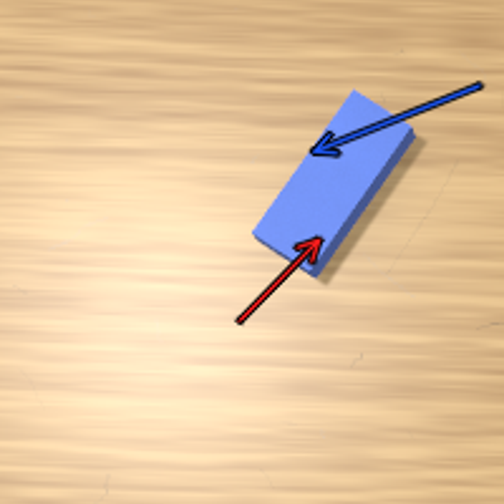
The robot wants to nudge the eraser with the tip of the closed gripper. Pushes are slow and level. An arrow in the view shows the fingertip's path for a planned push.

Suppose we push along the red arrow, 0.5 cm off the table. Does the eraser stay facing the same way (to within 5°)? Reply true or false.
false
